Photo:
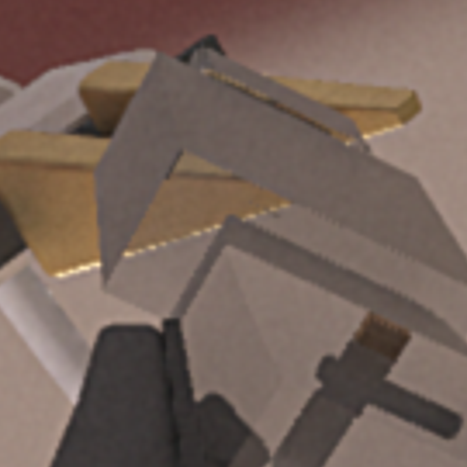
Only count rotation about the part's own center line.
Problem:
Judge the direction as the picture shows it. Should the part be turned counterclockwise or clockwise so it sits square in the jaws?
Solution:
Counterclockwise

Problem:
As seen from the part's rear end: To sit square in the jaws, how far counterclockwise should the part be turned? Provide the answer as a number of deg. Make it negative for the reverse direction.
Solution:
27

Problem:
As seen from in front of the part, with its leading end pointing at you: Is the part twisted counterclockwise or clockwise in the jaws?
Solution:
Counterclockwise

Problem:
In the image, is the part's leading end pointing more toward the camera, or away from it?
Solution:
Away
